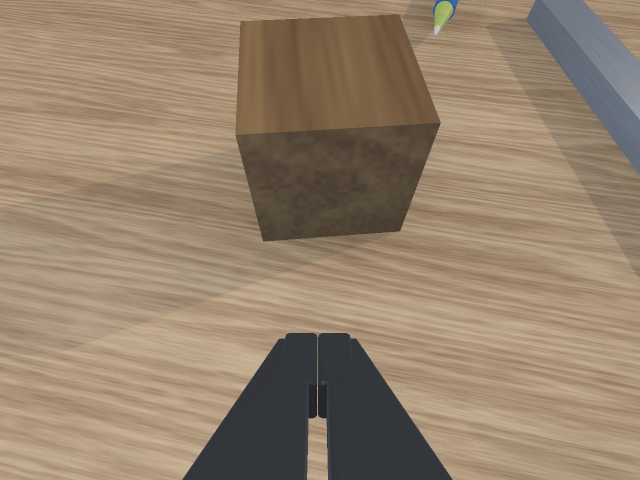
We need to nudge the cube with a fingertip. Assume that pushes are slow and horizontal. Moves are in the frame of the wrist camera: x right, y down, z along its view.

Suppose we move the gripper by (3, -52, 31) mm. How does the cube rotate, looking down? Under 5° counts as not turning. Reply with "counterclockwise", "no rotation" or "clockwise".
no rotation

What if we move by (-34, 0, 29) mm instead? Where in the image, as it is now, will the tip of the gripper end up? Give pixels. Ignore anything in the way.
(214, 321)

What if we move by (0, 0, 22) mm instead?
(318, 326)

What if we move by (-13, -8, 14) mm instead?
(271, 305)

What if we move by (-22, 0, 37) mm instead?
(255, 316)
